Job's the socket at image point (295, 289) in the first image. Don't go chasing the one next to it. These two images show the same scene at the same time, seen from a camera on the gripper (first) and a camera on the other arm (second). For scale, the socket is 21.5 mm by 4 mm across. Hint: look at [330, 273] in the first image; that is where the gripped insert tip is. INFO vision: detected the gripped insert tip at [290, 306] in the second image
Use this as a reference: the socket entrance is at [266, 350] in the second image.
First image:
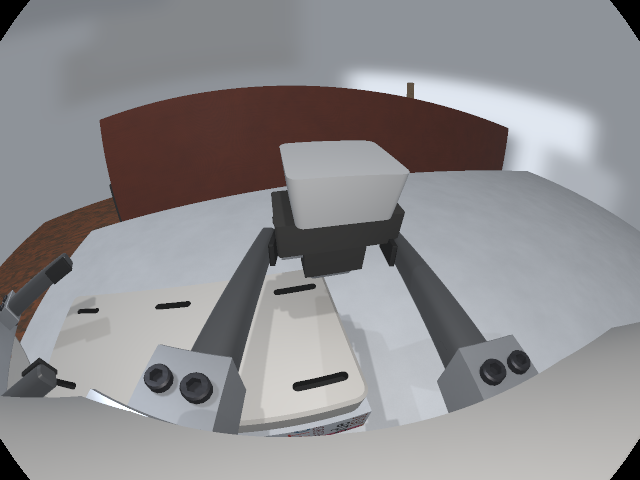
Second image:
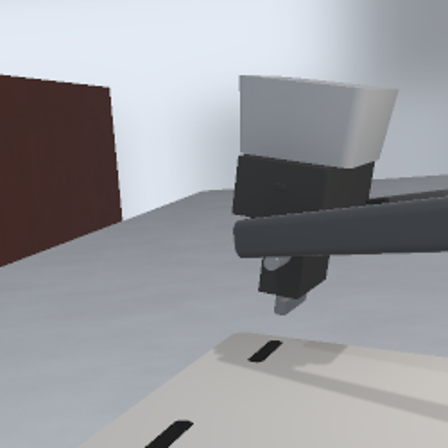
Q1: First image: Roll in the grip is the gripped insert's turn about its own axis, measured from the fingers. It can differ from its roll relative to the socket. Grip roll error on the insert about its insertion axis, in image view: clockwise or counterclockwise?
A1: counterclockwise
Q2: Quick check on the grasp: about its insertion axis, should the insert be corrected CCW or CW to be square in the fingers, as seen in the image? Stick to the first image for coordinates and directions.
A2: CW
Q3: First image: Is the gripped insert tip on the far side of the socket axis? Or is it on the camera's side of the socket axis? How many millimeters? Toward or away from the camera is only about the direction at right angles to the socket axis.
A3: 3.1 mm to the far side
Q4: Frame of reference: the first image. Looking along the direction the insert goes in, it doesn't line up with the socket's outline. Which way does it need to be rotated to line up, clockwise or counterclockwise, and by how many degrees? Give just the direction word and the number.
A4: counterclockwise 2
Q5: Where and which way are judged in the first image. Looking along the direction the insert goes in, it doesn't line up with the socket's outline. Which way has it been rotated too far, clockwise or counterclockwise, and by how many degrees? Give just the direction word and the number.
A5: clockwise 2
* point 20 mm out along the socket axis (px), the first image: [292, 258]
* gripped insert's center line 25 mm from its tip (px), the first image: [333, 233]
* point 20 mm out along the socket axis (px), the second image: [270, 274]
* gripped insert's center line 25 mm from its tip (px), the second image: [303, 215]
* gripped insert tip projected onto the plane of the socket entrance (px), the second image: [288, 335]
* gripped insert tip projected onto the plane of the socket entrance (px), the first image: [329, 284]
